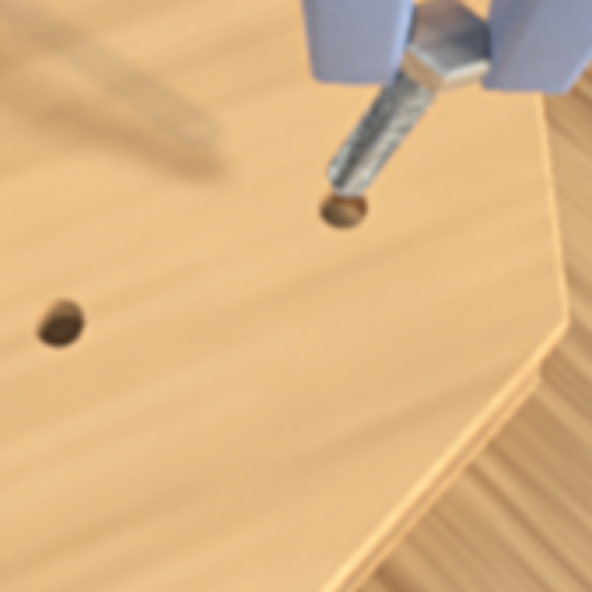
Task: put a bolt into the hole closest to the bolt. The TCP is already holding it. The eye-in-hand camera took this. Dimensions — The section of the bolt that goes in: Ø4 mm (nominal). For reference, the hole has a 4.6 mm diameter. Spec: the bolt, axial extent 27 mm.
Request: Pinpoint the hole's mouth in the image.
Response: (342, 206)
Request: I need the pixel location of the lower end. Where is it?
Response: (347, 176)
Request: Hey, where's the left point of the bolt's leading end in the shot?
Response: (326, 172)
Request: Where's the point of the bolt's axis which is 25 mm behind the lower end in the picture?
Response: (441, 47)
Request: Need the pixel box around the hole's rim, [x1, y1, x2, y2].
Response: [317, 183, 367, 229]
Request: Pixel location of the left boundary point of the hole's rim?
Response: (317, 203)
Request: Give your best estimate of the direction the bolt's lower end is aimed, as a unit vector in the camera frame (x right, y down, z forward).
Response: [-0.19, 0.48, 0.86]
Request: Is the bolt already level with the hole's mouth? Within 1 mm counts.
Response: No
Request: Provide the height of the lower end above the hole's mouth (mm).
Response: 8.2 mm
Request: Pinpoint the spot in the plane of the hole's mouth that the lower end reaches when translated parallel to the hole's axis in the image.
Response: (343, 212)
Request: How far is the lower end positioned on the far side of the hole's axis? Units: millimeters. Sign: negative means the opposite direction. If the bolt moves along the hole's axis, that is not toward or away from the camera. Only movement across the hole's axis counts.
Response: -0.6
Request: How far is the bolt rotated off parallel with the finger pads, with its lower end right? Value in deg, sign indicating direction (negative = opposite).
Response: -13.1
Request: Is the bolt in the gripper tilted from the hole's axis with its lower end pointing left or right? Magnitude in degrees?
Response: Left, 13.0°
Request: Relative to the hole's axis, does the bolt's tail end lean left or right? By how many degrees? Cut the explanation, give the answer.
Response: Right, 13.0°
